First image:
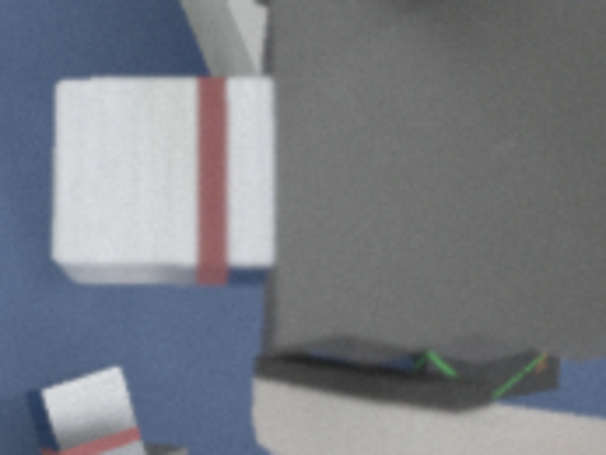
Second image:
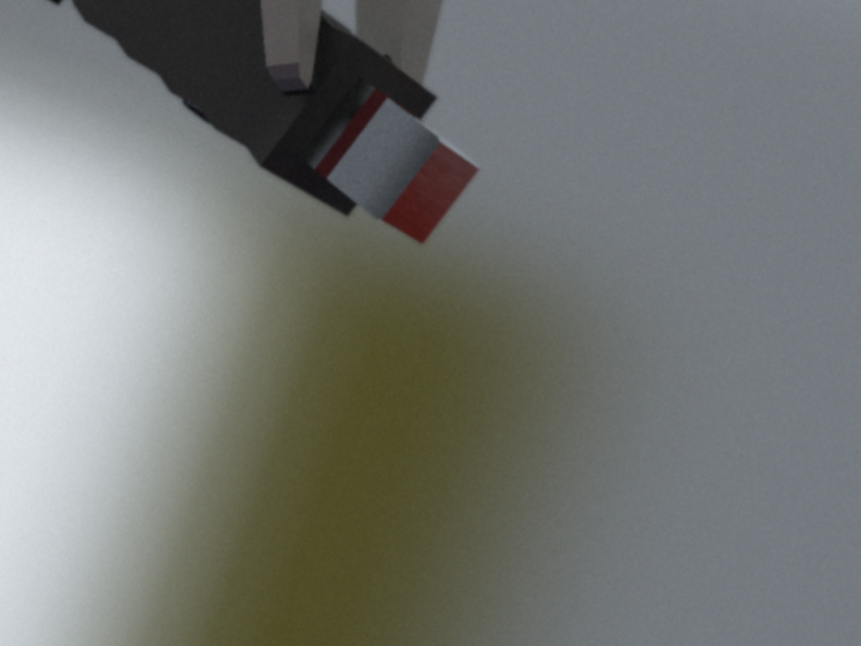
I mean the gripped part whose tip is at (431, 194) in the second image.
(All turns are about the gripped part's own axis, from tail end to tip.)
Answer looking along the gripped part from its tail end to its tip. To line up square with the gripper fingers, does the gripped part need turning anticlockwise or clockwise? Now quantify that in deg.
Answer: 11 degrees anticlockwise

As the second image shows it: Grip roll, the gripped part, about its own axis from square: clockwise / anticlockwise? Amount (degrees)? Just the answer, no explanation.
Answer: 11 degrees anticlockwise
